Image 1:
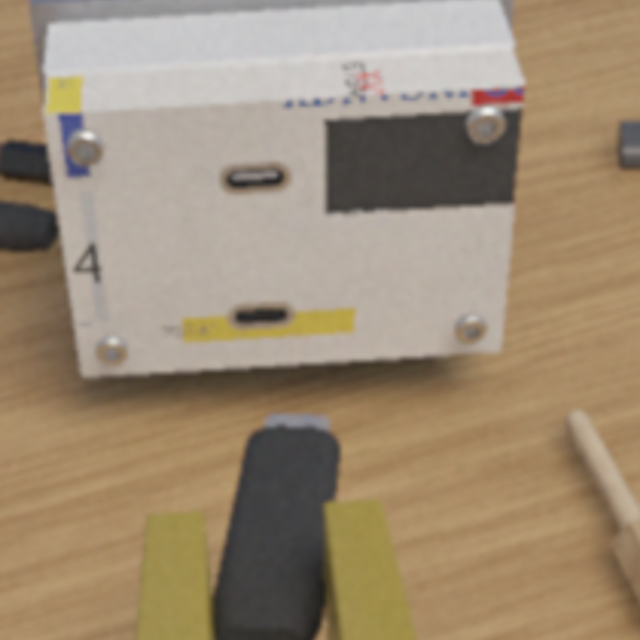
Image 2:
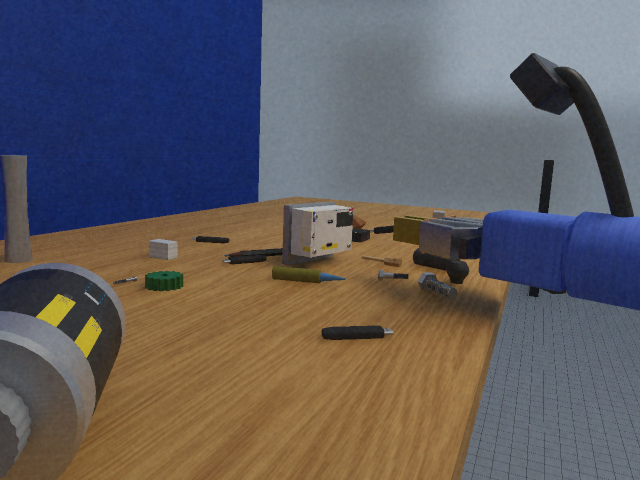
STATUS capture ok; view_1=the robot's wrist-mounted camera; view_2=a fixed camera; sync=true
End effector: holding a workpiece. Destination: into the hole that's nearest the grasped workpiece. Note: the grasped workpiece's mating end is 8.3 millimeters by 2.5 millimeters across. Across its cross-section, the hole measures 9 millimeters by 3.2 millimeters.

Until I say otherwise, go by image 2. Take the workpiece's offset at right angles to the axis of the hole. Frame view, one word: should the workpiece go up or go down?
up

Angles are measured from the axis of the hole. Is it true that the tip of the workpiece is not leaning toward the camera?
Yes

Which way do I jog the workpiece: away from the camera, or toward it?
toward

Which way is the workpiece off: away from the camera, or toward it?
away

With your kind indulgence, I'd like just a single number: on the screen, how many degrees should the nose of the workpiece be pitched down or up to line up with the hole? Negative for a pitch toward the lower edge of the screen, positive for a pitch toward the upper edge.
+10°

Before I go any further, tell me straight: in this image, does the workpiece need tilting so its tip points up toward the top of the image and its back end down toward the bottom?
Yes

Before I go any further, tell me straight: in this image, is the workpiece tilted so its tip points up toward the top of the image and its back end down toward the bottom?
No
